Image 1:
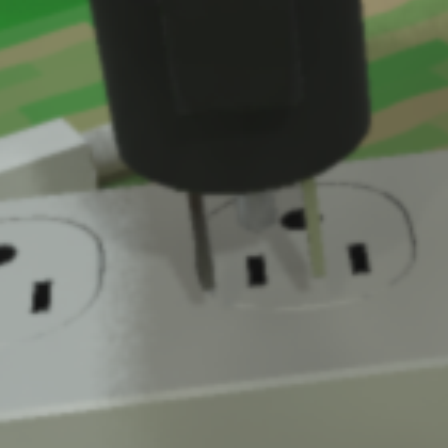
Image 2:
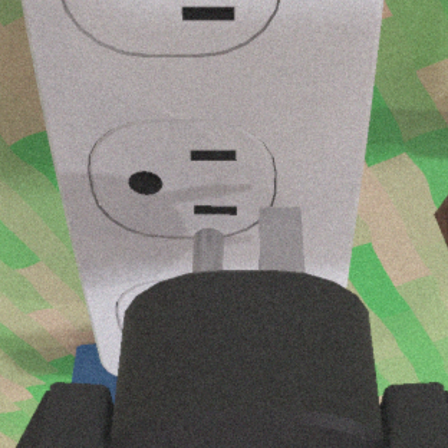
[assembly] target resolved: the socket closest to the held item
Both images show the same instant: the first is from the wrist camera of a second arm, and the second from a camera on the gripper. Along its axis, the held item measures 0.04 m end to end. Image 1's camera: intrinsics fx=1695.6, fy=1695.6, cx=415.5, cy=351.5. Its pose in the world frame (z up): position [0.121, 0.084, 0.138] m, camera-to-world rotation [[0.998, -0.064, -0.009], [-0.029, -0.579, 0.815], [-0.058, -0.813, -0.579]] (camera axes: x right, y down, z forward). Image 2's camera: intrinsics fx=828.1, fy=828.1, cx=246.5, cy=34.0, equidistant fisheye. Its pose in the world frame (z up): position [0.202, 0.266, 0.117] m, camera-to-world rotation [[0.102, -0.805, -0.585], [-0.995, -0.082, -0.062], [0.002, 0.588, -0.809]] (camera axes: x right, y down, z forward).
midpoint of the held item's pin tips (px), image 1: (260, 248)
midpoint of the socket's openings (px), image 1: (304, 243)
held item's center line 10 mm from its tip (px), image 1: (250, 175)
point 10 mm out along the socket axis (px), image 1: (296, 173)
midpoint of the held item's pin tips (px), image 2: (246, 235)
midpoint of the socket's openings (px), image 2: (182, 183)
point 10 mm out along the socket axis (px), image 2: (178, 231)
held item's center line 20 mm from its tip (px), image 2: (246, 341)
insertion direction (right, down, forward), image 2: [0.00, -0.59, 0.81]
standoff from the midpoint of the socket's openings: 6.1 mm
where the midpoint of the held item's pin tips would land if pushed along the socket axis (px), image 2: (246, 206)
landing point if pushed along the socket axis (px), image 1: (266, 291)
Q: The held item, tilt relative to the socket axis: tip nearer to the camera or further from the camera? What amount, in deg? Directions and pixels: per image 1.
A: 0 deg
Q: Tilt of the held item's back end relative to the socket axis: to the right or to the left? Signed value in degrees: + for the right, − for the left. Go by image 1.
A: 0
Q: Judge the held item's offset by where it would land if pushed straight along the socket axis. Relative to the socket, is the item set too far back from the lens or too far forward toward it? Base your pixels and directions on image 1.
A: Too far forward toward the lens, 10.2 mm.
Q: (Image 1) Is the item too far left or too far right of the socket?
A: left
